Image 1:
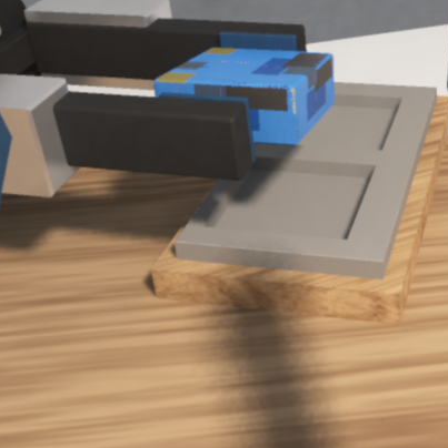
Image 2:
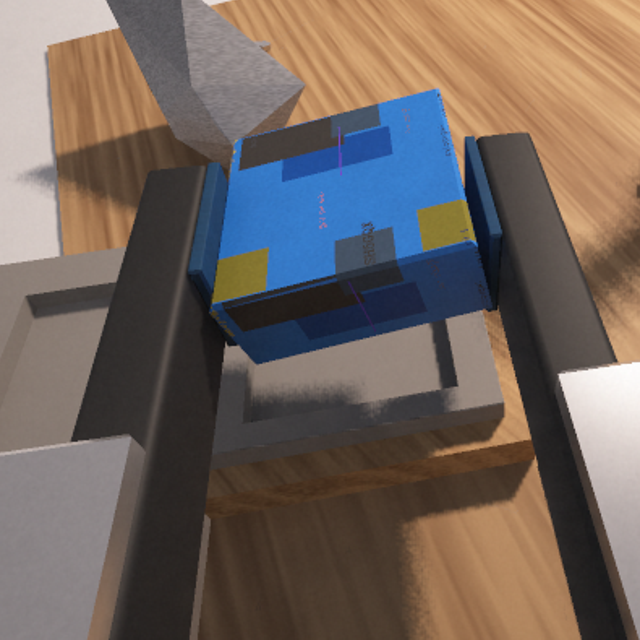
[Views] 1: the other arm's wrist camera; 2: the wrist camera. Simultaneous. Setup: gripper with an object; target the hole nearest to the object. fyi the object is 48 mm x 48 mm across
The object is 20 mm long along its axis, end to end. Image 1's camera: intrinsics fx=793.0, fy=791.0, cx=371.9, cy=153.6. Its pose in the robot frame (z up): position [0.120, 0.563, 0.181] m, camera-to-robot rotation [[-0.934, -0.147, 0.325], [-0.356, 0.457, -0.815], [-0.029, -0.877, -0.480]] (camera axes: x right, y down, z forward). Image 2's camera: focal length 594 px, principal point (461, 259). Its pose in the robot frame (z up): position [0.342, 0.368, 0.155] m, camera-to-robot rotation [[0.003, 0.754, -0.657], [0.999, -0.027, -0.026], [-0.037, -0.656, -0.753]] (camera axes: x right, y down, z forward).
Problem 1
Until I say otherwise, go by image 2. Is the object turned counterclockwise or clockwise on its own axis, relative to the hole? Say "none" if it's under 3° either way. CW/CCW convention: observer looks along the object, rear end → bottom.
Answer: none
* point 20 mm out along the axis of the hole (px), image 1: (290, 148)
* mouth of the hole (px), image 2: (347, 317)
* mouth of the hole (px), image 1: (294, 194)
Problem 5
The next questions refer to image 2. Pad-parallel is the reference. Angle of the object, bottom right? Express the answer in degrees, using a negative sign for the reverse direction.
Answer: 10
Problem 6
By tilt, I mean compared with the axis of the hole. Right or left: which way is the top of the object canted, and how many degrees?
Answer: Left, 8 degrees
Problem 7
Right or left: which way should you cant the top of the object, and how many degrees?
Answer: Right, 8 degrees
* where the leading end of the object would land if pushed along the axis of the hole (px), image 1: (262, 207)
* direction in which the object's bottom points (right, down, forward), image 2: [0.18, 0.62, 0.76]
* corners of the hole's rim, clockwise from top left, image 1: (251, 156), (376, 165), (347, 239), (203, 226)
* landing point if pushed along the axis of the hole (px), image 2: (389, 340)
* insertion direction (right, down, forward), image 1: [0.03, 0.88, 0.48]
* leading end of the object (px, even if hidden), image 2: (367, 249)
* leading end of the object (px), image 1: (252, 120)
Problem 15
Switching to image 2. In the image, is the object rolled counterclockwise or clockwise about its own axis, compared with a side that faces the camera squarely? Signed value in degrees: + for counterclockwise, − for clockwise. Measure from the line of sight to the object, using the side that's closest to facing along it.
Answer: -15
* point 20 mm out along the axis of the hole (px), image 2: (332, 271)
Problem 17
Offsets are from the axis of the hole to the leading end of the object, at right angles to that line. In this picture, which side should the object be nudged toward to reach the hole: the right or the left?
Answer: It should be nudged toward the left.
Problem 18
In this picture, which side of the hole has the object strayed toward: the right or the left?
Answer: It has strayed toward the right.
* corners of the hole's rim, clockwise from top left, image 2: (254, 260), (429, 234), (458, 386), (242, 423)
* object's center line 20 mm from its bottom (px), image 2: (337, 184)
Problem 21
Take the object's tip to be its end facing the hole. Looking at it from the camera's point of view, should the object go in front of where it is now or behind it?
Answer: behind
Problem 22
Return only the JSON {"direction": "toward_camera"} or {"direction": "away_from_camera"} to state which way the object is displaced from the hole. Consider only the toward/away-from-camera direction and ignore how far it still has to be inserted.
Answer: {"direction": "toward_camera"}
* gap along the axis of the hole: 3.66 cm
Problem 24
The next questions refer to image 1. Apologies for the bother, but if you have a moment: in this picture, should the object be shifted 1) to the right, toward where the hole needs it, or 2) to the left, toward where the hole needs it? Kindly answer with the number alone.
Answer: 1
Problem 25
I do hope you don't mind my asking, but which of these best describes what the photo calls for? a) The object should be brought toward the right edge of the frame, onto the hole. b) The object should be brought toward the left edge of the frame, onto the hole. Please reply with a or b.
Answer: a
